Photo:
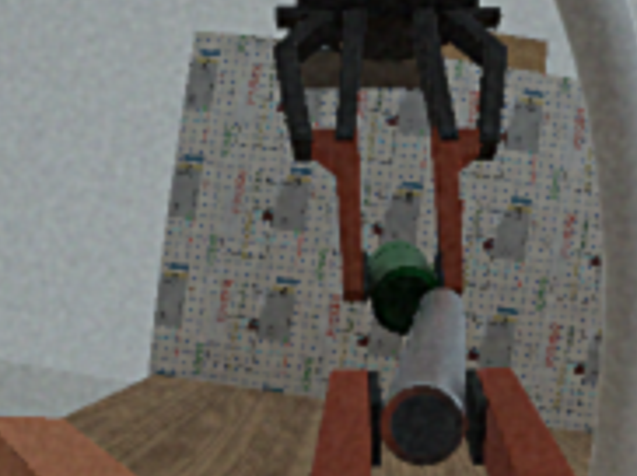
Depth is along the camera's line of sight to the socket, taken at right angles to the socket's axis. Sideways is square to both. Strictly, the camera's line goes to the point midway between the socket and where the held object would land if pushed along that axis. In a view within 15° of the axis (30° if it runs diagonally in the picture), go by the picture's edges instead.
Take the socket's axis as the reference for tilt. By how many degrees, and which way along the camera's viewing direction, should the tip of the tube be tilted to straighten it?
11° toward the camera
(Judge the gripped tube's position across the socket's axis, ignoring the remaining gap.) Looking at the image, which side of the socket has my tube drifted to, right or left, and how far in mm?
Right, 9.0 mm
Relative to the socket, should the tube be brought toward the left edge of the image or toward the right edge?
It should be brought toward the left edge.
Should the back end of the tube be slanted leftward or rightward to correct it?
It should be slanted rightward.
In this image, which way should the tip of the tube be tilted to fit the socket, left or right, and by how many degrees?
Left, 5 degrees
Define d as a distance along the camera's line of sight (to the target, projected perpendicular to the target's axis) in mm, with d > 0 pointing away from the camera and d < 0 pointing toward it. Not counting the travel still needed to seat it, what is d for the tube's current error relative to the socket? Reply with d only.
3.7
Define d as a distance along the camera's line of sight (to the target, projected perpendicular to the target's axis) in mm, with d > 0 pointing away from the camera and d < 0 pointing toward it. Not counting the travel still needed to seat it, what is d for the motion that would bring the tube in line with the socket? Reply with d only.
-3.7
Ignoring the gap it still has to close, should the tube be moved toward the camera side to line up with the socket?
Yes
